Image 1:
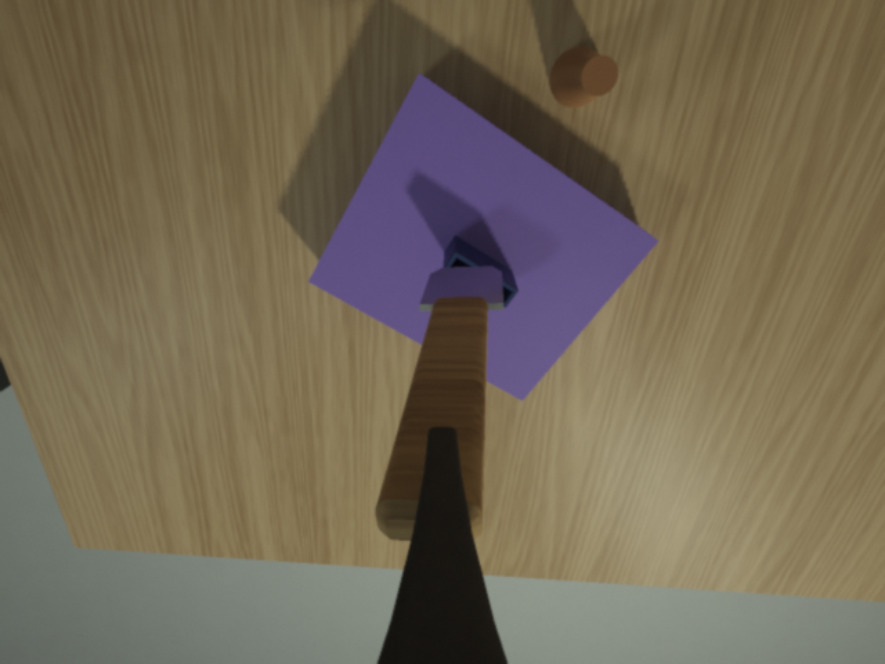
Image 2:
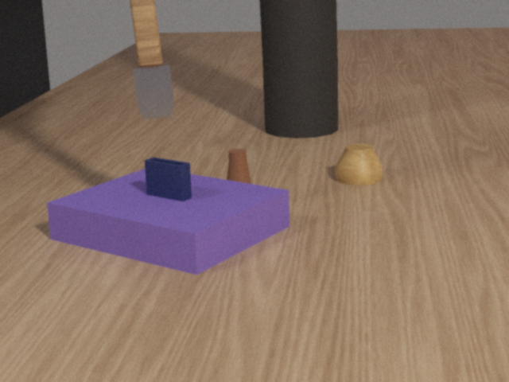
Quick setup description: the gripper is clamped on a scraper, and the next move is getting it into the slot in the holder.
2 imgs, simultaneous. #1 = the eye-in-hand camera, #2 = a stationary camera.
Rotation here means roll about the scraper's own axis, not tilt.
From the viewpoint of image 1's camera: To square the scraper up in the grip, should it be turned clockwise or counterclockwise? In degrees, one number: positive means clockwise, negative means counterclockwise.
+3.4
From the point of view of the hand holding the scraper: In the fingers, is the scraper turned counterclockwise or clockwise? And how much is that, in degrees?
Counterclockwise, 3.4°
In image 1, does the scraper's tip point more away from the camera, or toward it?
Away
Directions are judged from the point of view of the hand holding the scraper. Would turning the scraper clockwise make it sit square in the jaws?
Yes
